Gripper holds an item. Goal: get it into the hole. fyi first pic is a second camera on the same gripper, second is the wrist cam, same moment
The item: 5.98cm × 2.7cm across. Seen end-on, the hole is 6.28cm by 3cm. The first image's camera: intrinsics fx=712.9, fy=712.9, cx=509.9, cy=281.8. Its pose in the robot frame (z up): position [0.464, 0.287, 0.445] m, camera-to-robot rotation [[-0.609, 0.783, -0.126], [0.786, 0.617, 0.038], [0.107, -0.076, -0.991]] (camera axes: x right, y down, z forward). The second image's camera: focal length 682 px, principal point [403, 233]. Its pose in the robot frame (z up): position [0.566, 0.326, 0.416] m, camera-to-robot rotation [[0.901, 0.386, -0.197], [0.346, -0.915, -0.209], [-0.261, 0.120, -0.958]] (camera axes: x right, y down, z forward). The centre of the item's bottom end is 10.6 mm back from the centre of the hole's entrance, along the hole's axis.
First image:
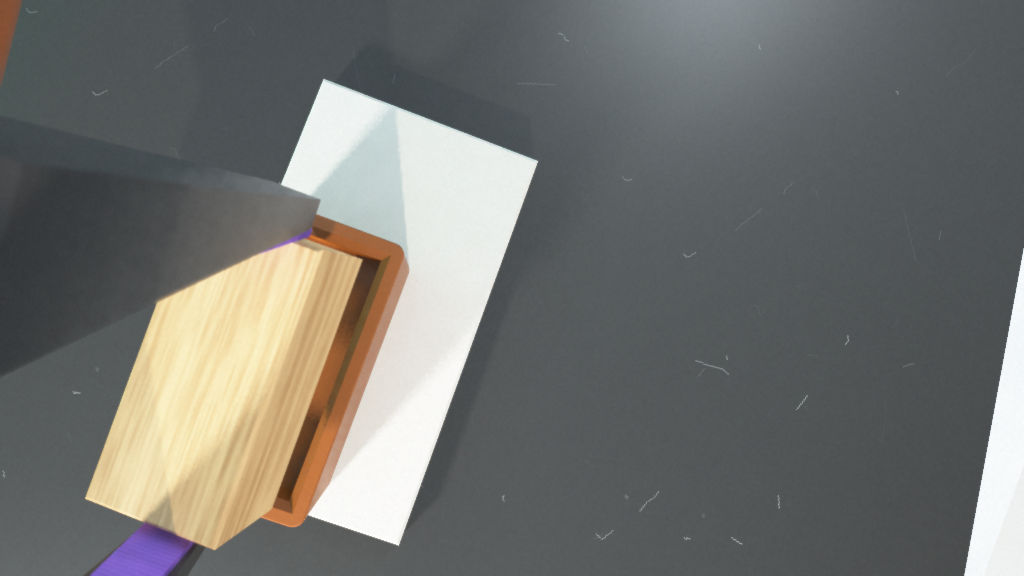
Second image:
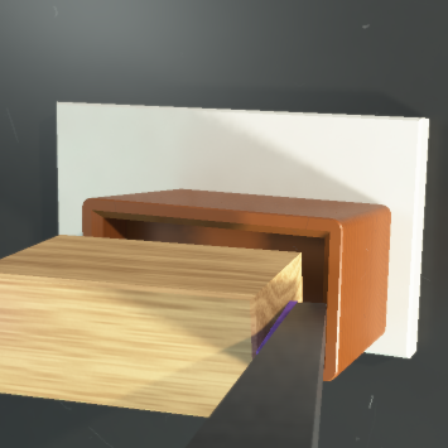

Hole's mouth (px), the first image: [276, 358]
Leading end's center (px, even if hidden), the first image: [263, 363]
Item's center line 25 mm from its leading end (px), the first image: [211, 373]
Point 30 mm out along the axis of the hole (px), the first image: [243, 362]
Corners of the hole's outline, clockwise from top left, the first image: [265, 217], [380, 259], [287, 503], [166, 462]
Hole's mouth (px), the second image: [203, 286]
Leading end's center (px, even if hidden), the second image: [182, 296]
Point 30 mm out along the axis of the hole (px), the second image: [126, 314]
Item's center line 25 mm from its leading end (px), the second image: [123, 340]
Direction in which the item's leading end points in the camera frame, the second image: [0.17, -0.27, 0.95]
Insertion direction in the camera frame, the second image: [0.26, -0.12, 0.96]
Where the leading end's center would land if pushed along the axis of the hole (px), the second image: [207, 287]
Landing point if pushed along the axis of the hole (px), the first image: [274, 361]
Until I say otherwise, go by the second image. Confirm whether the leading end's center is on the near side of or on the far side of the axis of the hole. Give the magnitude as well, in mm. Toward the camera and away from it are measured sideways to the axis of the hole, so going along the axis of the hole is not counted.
Near side, 0.8 mm
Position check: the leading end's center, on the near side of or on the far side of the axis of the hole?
Near side
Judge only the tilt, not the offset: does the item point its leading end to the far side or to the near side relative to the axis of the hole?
Far side
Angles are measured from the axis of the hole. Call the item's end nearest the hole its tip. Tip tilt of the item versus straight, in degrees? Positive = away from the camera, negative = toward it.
+2°
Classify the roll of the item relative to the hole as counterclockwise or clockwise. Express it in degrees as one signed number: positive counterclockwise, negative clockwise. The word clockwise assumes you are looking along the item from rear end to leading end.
0
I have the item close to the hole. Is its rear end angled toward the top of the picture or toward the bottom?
Bottom
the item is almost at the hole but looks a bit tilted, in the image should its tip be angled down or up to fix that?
its tip should be angled down.
